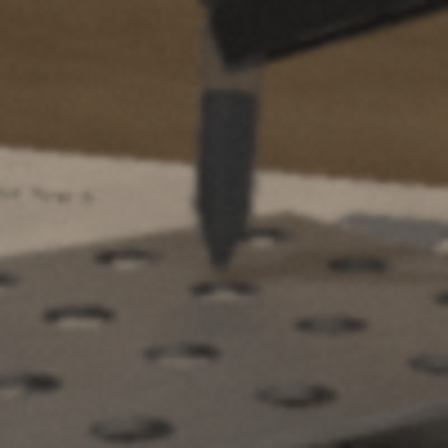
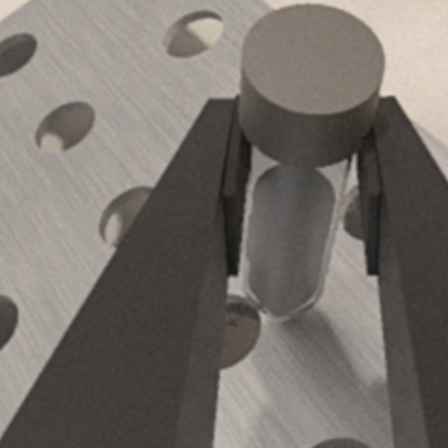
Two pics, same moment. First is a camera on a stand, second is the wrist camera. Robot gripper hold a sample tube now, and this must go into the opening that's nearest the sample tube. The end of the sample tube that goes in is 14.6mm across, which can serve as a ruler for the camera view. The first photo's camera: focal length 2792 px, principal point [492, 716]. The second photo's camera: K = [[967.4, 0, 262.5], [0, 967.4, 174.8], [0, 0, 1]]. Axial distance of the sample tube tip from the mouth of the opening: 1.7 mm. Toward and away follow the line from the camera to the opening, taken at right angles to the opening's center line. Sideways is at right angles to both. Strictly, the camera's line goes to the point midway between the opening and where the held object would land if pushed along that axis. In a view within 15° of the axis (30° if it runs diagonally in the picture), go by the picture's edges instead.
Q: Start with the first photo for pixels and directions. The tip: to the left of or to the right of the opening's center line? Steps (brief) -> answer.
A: Tip at [219, 269], opening at [225, 289]
Gap along the axis ≈ 1.7 mm
Pushed straight in, it lands at [219, 277]
Its miss has a component of 6.2 px to the left
Scale that way ≈ 4.5 px/mm
Offset = 6.2 / 4.5 = 1.4 mm
Final answer: Left
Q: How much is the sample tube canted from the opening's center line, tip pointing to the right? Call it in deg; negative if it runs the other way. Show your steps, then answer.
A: Tip at [219, 269]
30 mm back along its center line: [227, 136]
If it were straight, that would be at [216, 135]
The difference has a component of 11.3 px to the right
At about 4.51 px/mm, that's 11.3 / 4.51 = 2.5 mm
Its rear end leans asin(2.5 / 30) = 5° that way, so its tip points to the left
Final answer: -5
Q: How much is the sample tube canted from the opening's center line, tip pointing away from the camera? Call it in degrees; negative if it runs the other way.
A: -22
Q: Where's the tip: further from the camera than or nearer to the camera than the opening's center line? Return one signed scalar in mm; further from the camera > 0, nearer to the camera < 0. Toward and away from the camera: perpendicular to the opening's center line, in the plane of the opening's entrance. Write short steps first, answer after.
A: The first photo: tip at [219, 269], opening at [225, 289]
The second photo: tip at [278, 312], opening at [220, 331]
Let g be the gap along the axis, d the offset away from the first photo's camera, and s the offset to the right in the first photo
s ≈ -1.4 mm
In the first photo it looks 4.4 mm out along the axis: 0.97 g + 0.24 d = 4.4
In the second photo it looks 10.4 mm across the axis (right is positive): 0.81 d - 0.58 s = 10.4
Solving: g = 1.6 mm, d = 11.8 mm
Final answer: 11.8
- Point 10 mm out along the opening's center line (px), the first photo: [224, 245]
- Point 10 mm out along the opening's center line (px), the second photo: [200, 305]
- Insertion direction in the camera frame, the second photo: [0.33, 0.60, 0.73]
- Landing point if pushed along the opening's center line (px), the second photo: [280, 316]
